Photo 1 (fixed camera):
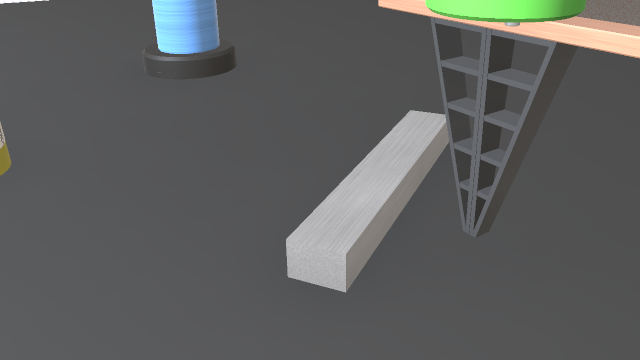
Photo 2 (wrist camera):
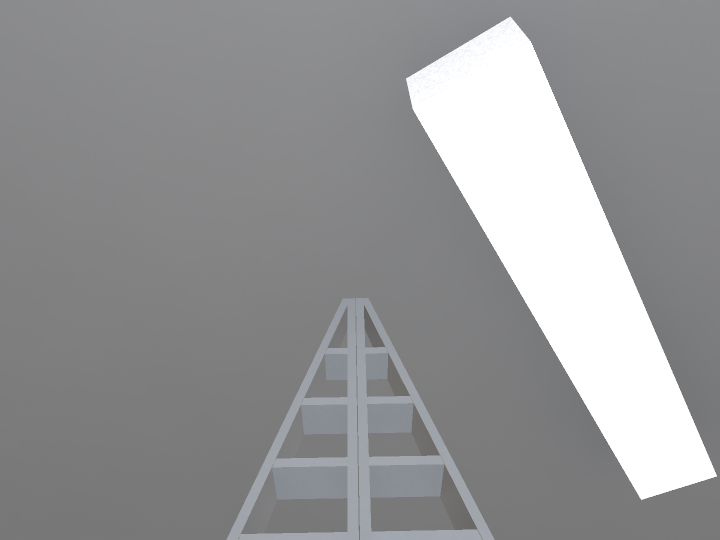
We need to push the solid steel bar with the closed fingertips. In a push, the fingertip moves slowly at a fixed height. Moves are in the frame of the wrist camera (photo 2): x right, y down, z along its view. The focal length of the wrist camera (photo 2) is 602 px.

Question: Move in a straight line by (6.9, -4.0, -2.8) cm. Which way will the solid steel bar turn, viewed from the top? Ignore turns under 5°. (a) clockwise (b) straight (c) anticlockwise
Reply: a

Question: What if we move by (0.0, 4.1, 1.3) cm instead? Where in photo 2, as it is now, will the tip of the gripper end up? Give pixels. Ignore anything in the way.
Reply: (356, 439)

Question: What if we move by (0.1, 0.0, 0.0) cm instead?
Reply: (358, 309)

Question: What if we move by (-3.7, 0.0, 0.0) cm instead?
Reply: (225, 309)

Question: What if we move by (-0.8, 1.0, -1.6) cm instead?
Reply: (325, 351)
